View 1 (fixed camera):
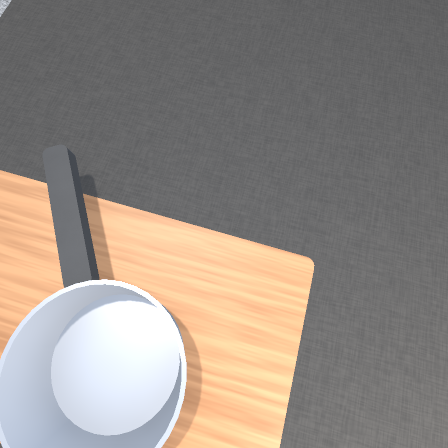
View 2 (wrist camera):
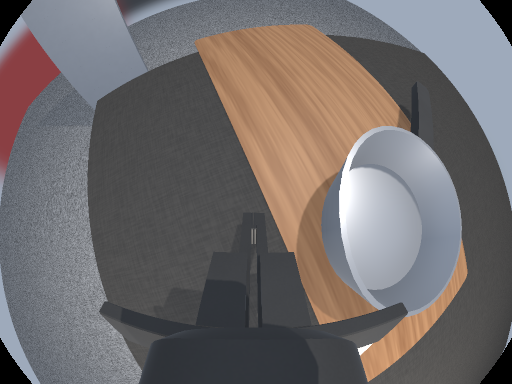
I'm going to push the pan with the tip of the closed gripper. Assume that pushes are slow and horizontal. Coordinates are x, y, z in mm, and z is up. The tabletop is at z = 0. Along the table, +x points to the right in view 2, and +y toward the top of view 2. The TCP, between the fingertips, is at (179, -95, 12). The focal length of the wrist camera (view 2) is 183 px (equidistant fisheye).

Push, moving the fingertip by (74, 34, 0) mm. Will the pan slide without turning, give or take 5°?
No.

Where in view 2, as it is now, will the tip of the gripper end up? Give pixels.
(348, 173)

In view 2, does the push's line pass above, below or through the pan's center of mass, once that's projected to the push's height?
Above it

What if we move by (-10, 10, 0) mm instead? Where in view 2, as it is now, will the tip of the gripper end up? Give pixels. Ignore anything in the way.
(238, 204)

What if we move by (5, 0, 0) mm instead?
(261, 219)

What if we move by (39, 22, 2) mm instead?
(309, 187)
